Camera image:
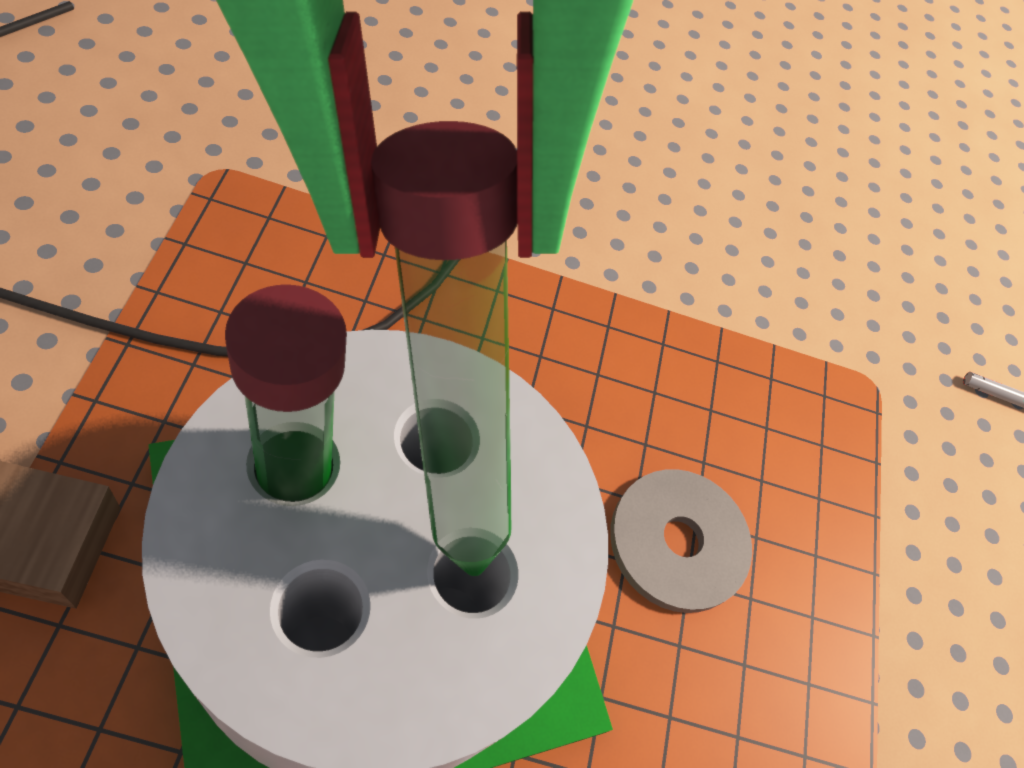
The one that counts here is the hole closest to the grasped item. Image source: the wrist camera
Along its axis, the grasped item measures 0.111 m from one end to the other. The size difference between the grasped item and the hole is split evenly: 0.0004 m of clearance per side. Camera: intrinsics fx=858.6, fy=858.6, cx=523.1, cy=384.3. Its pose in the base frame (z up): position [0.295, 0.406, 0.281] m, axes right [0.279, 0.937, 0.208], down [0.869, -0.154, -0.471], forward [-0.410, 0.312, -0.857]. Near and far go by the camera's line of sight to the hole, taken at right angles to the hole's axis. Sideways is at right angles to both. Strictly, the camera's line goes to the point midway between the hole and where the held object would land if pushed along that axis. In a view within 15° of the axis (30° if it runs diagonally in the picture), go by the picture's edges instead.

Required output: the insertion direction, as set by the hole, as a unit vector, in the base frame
[0.00, 0.00, -1.00]
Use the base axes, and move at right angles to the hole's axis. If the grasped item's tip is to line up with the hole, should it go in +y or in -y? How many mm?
0.0 mm
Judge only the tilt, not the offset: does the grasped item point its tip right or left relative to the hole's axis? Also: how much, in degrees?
right, 18°
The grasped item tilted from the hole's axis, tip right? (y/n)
yes
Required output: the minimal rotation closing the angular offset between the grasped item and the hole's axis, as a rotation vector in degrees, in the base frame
[-7, 19, 0]
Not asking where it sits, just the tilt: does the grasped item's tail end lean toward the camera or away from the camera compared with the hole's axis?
away
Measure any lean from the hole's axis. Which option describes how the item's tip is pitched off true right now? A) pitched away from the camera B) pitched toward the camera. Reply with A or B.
B
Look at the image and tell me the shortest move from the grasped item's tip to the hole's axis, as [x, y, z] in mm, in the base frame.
[0.3, 0.0, 0.0]
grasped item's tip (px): x=474, y=567
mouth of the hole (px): x=473, y=572
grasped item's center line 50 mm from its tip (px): x=464, y=429
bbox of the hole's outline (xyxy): [434, 534, 511, 611]
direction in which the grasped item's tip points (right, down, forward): [0.00, 0.71, 0.71]
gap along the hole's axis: 2.5 mm
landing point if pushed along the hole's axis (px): x=473, y=570
